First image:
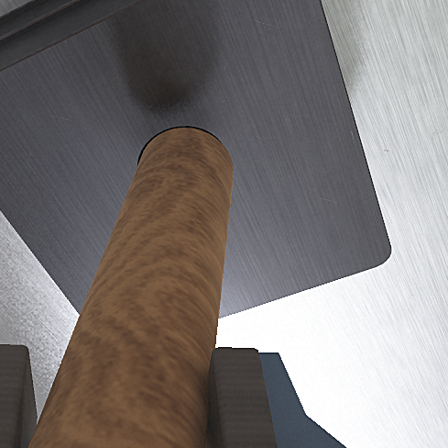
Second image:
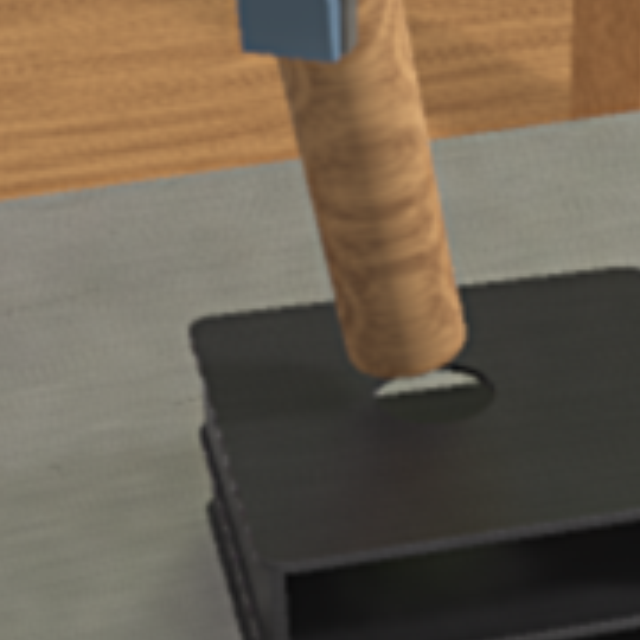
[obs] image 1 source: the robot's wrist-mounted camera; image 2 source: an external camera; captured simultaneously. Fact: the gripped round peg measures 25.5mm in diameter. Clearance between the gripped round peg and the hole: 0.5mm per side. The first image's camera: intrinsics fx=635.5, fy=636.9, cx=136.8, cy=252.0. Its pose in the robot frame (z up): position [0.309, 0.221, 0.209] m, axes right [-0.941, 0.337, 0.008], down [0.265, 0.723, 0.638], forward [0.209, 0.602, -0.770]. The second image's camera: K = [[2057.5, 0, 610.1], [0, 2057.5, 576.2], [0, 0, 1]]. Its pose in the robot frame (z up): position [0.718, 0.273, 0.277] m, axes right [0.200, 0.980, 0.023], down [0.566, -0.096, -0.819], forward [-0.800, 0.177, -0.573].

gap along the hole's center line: 10 mm
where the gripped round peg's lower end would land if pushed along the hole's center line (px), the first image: (184, 149)
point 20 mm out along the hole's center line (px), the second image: (432, 310)

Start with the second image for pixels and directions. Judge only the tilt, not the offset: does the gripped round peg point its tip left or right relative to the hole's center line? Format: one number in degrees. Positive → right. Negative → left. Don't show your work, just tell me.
8

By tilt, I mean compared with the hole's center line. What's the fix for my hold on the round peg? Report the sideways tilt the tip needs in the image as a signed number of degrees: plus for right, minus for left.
-8°
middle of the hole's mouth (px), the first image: (182, 166)

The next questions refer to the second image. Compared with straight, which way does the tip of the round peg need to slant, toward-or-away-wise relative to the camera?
Toward the camera

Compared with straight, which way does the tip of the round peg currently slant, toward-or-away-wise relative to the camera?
Away from the camera
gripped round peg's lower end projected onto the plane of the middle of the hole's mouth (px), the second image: (409, 389)
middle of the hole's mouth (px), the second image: (434, 392)
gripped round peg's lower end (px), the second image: (407, 347)
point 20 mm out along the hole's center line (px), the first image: (187, 207)
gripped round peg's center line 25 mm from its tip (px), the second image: (386, 252)

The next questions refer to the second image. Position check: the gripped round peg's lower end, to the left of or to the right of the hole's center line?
left

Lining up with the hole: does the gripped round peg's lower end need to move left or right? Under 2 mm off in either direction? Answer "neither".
right
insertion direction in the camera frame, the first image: [-0.01, -0.64, 0.77]
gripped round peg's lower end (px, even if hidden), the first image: (186, 169)
